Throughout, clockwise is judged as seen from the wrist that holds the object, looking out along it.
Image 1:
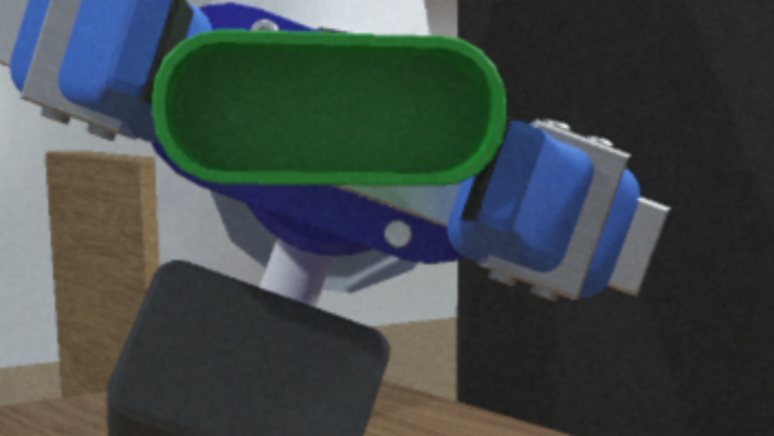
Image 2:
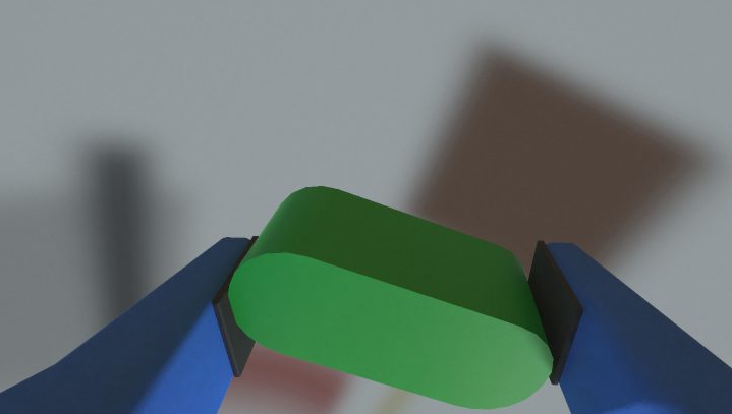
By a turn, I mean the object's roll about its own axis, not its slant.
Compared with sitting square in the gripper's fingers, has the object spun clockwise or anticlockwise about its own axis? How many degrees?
19° clockwise
